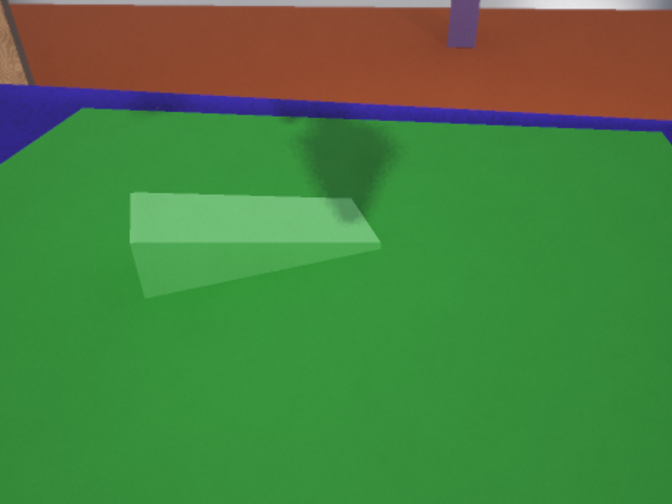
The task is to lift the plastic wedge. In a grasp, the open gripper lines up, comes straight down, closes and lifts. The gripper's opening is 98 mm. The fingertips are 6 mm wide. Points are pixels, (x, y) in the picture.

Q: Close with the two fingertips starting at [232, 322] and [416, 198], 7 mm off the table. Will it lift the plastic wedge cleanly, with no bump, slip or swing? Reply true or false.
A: false
